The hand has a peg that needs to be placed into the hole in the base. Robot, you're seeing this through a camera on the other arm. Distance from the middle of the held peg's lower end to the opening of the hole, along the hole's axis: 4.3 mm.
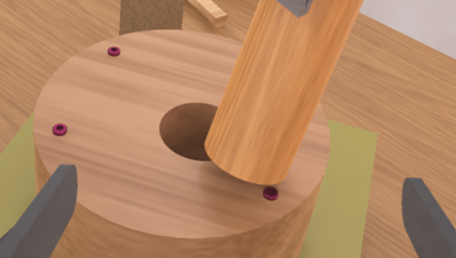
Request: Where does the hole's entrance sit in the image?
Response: [200, 130]
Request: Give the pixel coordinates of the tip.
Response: [246, 157]
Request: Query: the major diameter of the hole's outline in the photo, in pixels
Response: 83 px
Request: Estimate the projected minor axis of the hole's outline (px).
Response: 58 px
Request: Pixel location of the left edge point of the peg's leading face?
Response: [204, 142]
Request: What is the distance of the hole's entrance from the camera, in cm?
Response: 22.2 cm
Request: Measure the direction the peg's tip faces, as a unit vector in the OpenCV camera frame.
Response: [-0.32, 0.88, 0.34]
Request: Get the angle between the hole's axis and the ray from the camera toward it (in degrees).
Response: 46.3°
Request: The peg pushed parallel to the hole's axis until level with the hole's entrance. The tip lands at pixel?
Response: [244, 167]
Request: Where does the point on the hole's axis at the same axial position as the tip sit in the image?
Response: [202, 120]
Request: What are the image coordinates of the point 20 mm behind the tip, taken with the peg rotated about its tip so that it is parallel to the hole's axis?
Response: [256, 106]
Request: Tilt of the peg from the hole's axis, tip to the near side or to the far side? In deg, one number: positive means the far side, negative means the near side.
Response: -16.0
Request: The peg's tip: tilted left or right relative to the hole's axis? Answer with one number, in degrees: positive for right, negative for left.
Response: -10.5
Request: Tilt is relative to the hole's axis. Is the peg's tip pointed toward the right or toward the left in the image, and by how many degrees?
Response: Toward the left, 10.5°
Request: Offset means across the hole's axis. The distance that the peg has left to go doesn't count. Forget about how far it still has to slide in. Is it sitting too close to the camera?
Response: Yes
